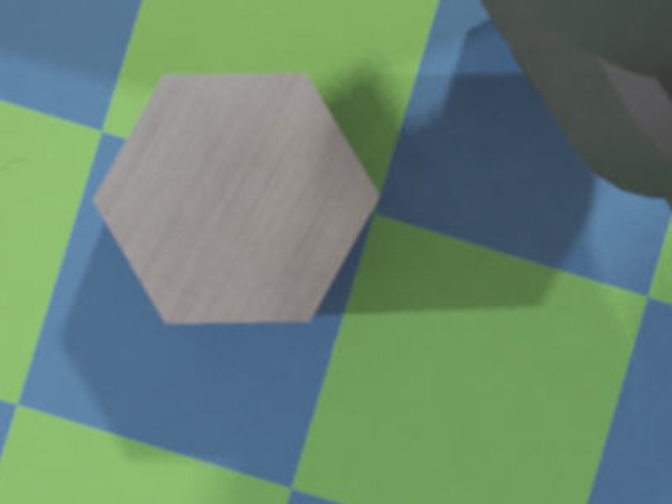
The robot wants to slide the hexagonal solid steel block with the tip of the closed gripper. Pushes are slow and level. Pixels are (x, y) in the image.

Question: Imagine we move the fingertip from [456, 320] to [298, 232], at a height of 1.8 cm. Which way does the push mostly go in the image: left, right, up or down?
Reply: left

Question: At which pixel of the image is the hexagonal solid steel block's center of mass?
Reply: [239, 200]

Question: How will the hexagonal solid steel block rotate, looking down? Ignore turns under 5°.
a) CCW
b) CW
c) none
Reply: c
